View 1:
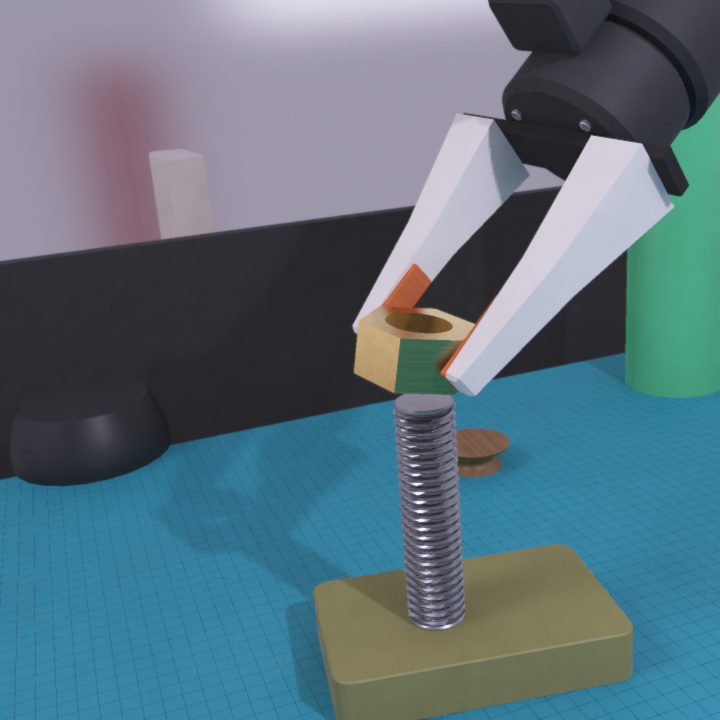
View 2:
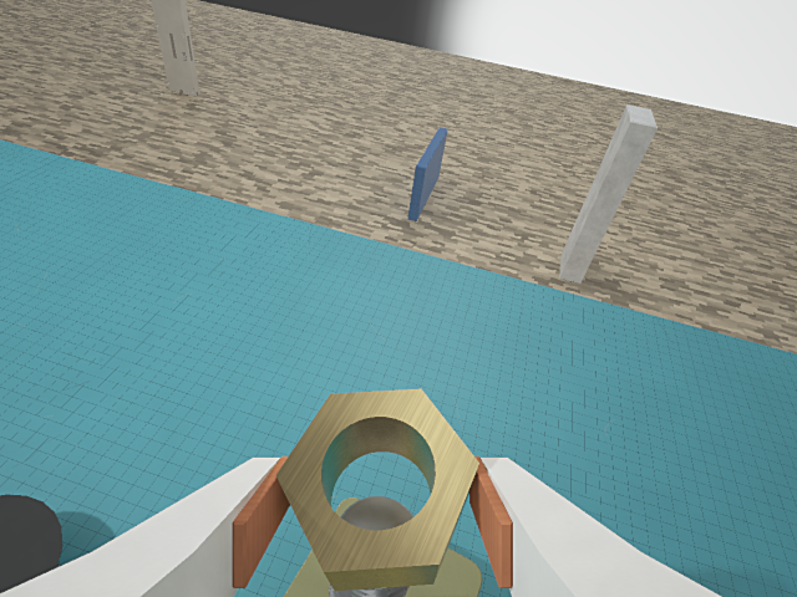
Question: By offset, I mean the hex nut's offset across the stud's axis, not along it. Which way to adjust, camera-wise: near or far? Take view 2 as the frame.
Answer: Near.
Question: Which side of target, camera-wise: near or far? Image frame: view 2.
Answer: Far.
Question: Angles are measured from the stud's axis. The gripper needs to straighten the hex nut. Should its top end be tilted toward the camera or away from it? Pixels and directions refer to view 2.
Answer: away
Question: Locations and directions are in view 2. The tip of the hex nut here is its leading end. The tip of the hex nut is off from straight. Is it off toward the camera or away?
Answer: away
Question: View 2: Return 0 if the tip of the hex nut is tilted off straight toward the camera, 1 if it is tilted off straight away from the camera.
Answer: 1
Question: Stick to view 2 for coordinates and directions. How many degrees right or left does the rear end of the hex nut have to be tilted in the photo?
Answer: 5° right.
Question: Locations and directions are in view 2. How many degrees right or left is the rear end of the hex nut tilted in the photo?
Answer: 5° left.
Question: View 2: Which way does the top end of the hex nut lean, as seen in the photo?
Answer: Left
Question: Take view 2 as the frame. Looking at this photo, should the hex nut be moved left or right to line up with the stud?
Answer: It should be moved right.
